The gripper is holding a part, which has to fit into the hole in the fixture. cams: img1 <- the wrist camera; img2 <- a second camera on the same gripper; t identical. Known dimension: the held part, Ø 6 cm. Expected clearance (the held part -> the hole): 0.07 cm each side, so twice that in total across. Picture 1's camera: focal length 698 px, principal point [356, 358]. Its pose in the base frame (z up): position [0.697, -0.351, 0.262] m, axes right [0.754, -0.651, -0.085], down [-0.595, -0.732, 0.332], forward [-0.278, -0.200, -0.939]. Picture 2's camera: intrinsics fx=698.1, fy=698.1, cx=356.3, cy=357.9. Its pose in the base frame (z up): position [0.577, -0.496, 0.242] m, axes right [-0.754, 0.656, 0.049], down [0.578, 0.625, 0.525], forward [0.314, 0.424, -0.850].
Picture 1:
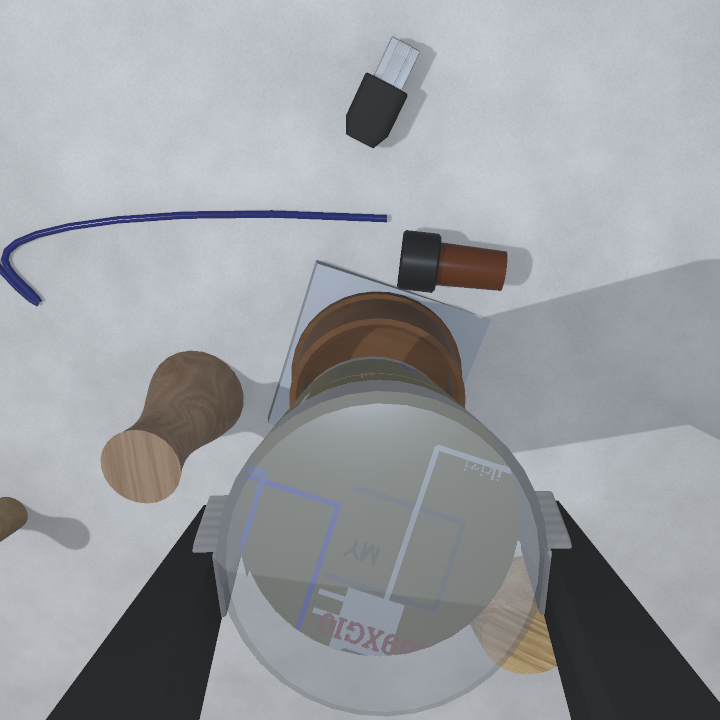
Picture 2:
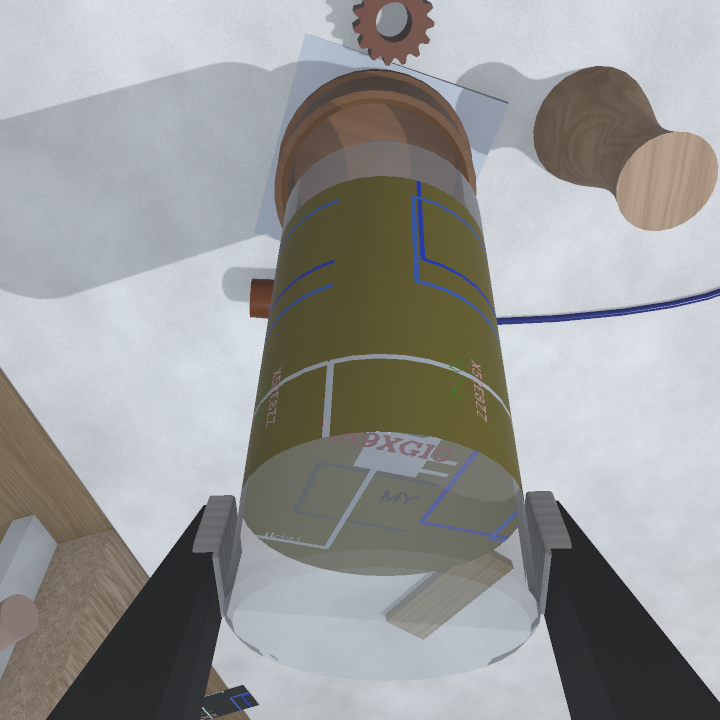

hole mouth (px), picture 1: [377, 402]
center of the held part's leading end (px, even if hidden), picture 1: [372, 439]
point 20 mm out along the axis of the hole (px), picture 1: [377, 424]
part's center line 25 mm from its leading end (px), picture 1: [373, 453]
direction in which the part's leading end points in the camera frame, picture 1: [0.01, -0.05, 1.00]
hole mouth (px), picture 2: [375, 196]
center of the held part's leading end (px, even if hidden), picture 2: [381, 225]
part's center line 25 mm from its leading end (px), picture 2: [381, 279]
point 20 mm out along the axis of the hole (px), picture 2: [375, 215]
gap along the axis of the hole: 30.7 mm
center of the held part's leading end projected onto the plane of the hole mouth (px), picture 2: [380, 194]
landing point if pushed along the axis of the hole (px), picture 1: [372, 404]
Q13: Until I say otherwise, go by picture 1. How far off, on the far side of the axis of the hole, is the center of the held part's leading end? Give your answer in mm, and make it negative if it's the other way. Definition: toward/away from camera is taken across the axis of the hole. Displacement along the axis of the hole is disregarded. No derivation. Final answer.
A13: 0.7
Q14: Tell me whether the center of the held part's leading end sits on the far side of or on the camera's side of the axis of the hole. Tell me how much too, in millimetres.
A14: 0.7 mm to the far side
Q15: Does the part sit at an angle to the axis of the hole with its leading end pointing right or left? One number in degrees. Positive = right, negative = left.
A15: -1
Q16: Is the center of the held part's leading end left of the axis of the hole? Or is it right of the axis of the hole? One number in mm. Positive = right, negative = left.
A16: -2.1
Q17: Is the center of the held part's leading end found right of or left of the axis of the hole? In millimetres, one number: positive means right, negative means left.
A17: -2.1
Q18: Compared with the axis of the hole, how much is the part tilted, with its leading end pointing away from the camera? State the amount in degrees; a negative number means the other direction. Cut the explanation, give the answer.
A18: 18
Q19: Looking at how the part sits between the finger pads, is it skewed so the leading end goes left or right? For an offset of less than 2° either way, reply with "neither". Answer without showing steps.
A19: neither
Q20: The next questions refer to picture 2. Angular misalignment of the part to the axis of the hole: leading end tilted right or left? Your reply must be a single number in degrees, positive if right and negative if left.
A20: 1
